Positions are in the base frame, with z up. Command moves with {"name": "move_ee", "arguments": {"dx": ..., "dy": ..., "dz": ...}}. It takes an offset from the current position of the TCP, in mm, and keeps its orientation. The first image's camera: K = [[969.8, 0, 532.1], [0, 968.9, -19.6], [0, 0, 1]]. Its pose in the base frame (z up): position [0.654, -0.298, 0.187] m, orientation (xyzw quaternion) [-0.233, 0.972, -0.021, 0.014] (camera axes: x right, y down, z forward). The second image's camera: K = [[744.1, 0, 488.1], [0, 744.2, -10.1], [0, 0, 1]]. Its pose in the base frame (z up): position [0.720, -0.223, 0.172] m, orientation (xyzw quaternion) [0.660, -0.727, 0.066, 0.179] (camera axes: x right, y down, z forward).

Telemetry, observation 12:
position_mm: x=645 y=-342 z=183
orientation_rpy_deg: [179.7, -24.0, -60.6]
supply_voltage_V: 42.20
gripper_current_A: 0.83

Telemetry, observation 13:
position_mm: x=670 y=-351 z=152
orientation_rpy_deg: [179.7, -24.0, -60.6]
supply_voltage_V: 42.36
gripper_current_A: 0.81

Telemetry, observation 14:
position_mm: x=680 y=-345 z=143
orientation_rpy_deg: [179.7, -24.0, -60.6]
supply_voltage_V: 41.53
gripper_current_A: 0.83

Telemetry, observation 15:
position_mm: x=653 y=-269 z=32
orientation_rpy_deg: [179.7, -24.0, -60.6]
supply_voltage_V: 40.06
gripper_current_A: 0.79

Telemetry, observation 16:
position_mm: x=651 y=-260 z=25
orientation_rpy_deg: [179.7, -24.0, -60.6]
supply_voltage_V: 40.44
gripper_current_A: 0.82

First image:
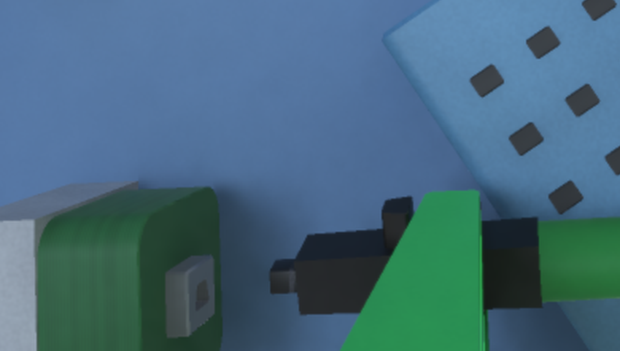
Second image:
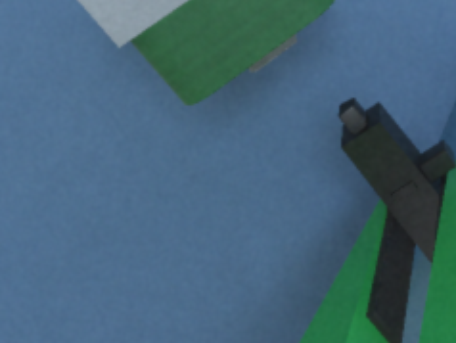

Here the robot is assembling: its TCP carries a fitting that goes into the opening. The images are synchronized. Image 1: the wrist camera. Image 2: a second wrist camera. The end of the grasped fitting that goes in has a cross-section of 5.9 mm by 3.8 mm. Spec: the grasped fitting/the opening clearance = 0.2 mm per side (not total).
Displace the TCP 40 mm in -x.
{"name": "move_ee", "arguments": {"dx": -40, "dy": 0, "dz": 0}}
